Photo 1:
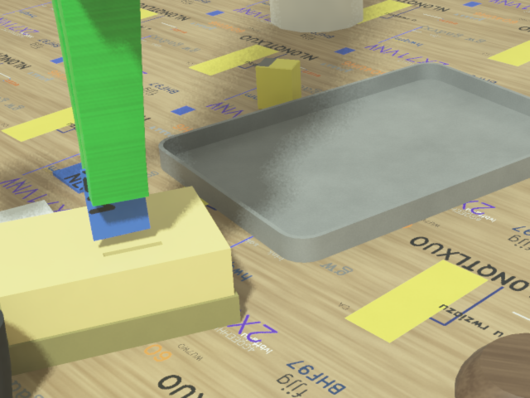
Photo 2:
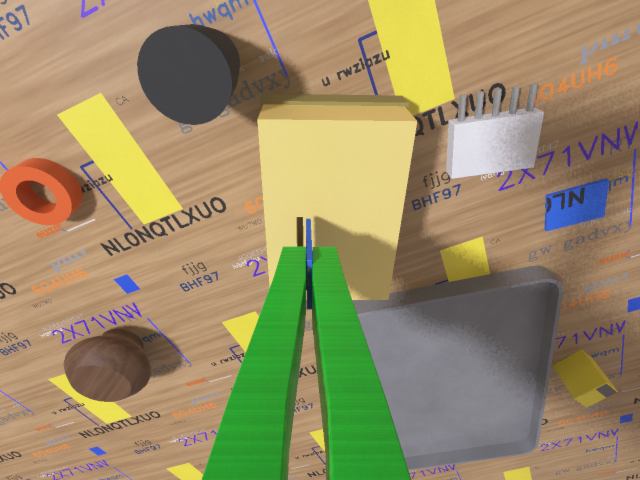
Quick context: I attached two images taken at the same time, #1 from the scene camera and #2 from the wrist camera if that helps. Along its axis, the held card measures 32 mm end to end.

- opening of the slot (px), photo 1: [132, 248]
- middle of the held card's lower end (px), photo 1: [121, 234]
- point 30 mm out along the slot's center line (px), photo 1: [124, 184]
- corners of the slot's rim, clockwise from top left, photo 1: [102, 253], [161, 241], [163, 244], [103, 256]
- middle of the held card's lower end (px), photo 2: [308, 241]
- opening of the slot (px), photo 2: [300, 240]
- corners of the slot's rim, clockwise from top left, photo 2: [296, 217], [303, 217], [303, 261], [297, 261]
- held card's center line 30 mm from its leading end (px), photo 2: [309, 282]
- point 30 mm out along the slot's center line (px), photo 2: [298, 281]
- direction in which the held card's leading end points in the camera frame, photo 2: [-0.04, -0.53, 0.85]
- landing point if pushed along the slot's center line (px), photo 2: [308, 234]
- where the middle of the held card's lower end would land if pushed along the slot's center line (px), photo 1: [123, 246]
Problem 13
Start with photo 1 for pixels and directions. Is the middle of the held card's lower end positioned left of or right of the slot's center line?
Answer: left
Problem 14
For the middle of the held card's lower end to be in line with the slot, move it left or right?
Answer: right
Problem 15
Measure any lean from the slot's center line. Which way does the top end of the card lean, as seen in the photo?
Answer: Left
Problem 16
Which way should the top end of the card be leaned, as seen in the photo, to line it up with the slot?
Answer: Right
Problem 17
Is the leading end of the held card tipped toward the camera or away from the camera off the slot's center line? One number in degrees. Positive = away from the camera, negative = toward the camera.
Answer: -1
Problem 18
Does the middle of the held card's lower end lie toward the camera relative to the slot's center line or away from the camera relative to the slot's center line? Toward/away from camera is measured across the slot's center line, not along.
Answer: away
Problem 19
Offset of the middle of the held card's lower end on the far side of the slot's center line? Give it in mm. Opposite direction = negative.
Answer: 3.4
